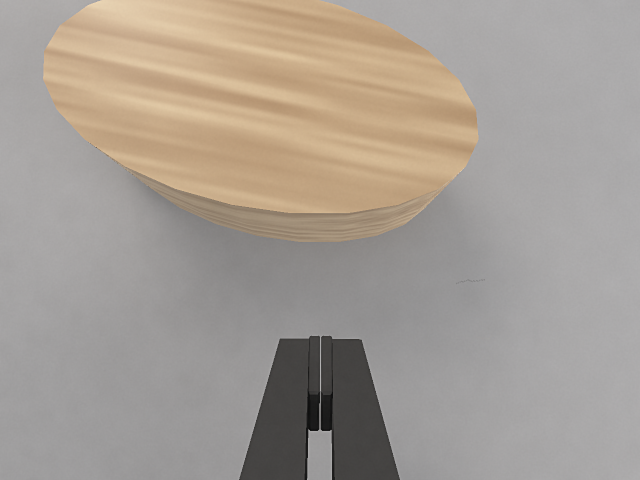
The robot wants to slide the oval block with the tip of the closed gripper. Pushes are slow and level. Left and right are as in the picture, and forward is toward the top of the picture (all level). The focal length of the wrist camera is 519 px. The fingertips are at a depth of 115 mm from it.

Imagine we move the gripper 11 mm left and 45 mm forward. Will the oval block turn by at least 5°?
No.
